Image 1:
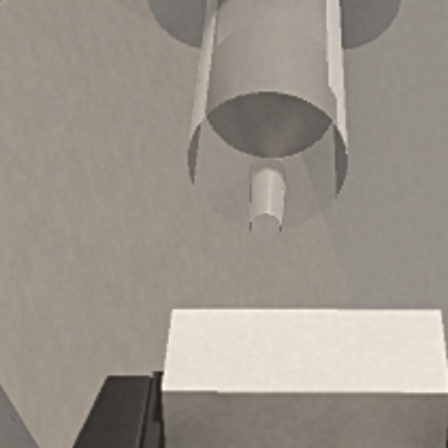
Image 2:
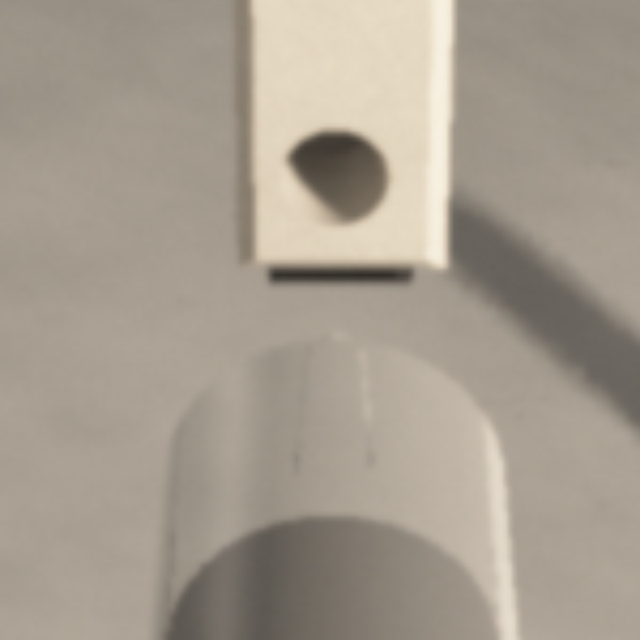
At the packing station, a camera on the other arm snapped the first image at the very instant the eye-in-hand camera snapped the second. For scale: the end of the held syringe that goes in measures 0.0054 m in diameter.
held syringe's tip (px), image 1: [265, 227]
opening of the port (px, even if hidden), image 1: [255, 364]
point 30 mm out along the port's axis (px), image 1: [262, 225]
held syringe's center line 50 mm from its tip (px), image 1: [271, 59]
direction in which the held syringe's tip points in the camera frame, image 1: [0.01, 0.58, -0.82]
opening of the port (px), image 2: [335, 178]
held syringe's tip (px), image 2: [334, 357]
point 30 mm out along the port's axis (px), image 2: [334, 364]
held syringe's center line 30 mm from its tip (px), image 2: [333, 596]
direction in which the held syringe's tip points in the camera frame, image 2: [-0.01, -0.55, 0.84]
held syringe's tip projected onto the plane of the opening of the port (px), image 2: [335, 174]
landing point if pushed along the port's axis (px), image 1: [258, 364]

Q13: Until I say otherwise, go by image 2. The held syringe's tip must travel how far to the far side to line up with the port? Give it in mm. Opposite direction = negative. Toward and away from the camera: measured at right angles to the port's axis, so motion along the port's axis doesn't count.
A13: 0.4

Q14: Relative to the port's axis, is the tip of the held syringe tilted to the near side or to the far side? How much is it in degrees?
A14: 0°

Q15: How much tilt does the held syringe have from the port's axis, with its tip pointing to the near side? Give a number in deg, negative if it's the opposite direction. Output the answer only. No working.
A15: 0
